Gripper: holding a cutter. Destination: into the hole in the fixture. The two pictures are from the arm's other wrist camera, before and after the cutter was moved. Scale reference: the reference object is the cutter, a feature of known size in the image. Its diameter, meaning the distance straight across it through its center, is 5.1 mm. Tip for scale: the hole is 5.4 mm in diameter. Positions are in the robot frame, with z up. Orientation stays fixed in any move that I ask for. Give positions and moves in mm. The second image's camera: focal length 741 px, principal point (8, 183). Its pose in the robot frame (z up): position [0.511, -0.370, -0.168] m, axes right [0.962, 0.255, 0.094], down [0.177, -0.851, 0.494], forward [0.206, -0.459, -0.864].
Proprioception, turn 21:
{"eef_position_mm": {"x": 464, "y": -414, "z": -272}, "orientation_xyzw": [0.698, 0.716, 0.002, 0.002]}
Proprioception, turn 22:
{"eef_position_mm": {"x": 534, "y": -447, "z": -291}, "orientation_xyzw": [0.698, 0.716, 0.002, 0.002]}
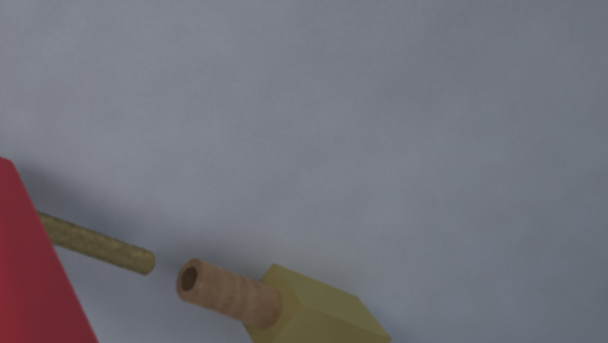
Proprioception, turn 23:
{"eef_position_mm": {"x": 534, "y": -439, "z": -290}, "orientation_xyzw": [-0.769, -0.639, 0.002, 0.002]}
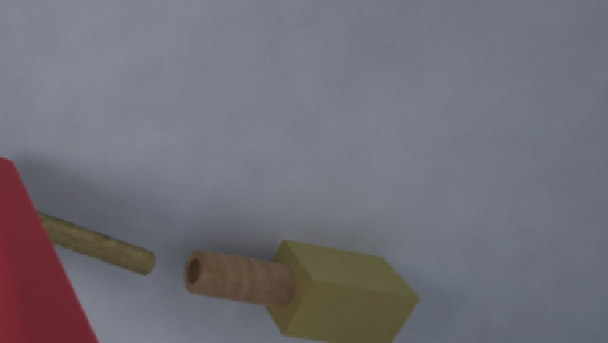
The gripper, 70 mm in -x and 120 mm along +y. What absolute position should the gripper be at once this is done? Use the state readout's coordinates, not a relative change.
{"x": 464, "y": -319, "z": -290}
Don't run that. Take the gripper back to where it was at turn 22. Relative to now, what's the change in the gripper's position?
{"x": 0, "y": -8, "z": -1}
